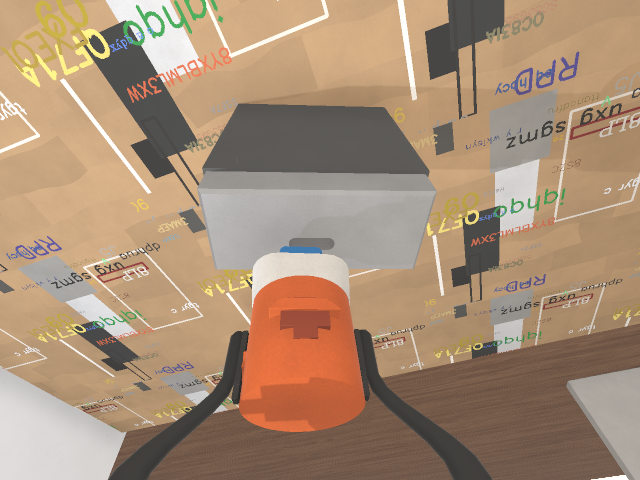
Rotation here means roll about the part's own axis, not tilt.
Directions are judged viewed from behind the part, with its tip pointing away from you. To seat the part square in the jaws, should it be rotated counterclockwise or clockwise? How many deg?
3 degrees counterclockwise
